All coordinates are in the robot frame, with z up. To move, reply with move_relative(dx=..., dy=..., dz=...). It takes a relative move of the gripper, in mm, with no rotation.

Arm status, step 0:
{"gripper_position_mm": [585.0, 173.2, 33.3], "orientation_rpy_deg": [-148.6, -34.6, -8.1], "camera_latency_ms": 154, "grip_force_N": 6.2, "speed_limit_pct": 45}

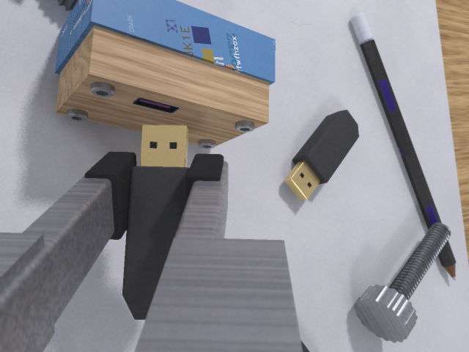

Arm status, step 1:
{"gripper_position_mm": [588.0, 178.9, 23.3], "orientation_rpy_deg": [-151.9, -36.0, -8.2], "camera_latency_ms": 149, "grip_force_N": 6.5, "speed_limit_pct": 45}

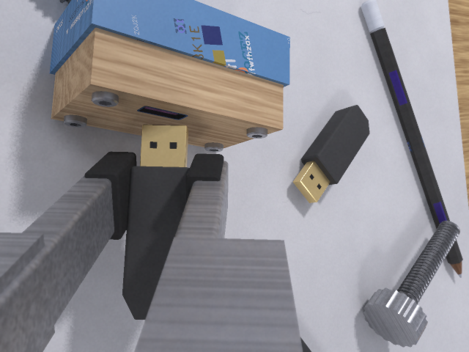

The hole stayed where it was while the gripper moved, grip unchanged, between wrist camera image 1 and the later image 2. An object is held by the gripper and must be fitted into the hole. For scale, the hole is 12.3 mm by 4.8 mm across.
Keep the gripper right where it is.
move_relative(dx=0.0, dy=0.0, dz=0.0)
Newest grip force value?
6.5 N
